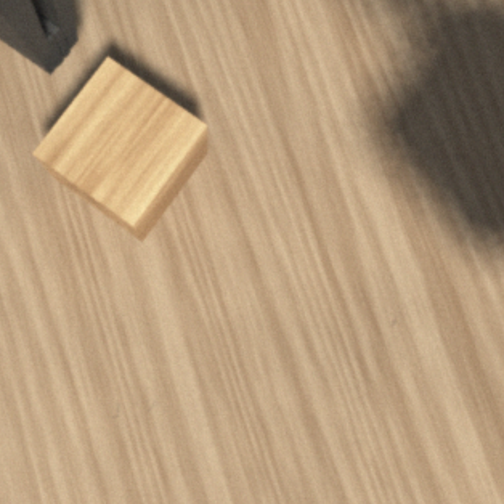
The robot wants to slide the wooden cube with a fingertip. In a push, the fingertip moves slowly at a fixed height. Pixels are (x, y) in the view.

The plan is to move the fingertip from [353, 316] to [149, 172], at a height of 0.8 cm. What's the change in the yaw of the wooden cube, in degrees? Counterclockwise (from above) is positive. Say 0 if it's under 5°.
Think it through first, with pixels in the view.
In the view, it goes mostly left.
The center of mass is at [125, 153]. Projected to the push's height, it's at [128, 158].
The push's line passes through the center of mass.
Pushing left, through the center of mass, slides it with almost no turn.
Answer: 0
